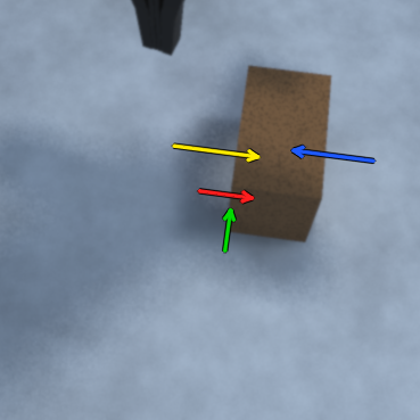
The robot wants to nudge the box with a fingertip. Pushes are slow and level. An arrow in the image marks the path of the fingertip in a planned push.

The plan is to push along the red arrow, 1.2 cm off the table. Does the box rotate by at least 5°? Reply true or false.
true
